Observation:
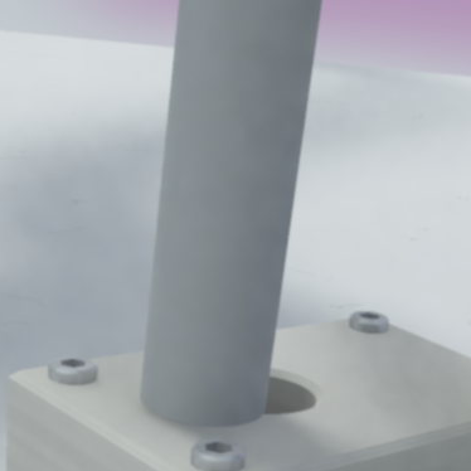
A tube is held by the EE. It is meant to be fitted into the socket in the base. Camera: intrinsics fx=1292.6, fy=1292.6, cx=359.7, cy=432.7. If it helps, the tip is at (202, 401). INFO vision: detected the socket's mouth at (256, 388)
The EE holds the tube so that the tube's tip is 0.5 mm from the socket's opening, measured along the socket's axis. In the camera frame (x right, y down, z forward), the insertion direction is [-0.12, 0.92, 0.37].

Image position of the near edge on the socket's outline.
(255, 410)
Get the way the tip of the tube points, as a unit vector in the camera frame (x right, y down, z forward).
[-0.16, 0.91, 0.38]
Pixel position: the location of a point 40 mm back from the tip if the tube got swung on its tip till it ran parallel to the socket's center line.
(230, 50)
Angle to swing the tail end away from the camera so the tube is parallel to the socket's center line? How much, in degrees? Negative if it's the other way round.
1.1
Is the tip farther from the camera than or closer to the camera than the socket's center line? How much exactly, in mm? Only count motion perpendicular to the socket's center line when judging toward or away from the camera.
closer, 7.1 mm
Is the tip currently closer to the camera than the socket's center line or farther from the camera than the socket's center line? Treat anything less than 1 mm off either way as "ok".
closer
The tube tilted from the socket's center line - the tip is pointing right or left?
left
